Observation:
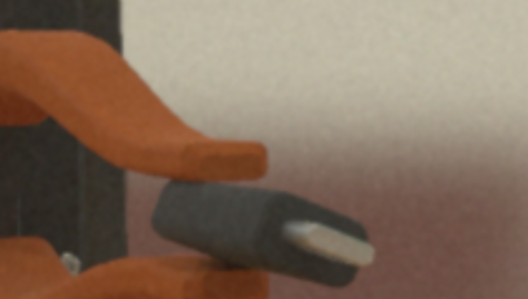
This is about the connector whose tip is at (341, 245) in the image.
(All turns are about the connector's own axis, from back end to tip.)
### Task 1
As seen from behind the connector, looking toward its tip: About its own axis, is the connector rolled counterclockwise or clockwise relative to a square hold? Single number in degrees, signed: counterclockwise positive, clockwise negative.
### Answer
22.6
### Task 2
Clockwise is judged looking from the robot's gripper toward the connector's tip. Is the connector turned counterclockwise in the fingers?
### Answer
yes
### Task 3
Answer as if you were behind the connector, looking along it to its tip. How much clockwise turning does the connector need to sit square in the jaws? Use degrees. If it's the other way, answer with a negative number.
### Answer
22.6
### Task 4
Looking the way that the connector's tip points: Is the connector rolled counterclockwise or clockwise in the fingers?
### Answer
counterclockwise
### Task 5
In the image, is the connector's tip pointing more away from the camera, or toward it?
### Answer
toward
